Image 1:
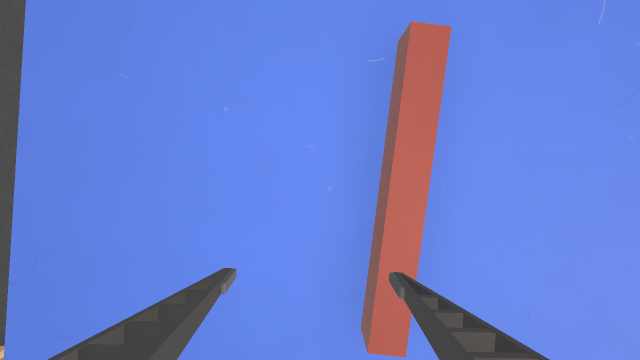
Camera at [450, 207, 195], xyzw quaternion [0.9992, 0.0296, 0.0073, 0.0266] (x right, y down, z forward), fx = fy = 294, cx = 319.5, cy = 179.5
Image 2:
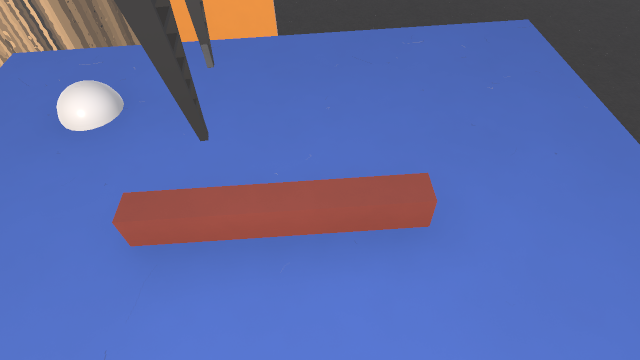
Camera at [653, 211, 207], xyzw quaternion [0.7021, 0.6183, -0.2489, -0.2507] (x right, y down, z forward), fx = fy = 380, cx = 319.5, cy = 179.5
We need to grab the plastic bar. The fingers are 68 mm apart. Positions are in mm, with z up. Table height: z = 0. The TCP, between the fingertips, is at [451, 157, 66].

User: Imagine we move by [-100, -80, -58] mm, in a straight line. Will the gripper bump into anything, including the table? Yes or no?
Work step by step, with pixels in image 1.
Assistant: Path of the gripper's tip: [313, 275] to [154, 353]
Height above the table: 66 mm to 8 mm
Nothing is in the way.
Answer: No

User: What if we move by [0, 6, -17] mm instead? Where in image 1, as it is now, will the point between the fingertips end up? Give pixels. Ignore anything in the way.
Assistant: [314, 250]

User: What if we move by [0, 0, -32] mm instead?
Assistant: [313, 253]

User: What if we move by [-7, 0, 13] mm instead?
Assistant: [296, 286]
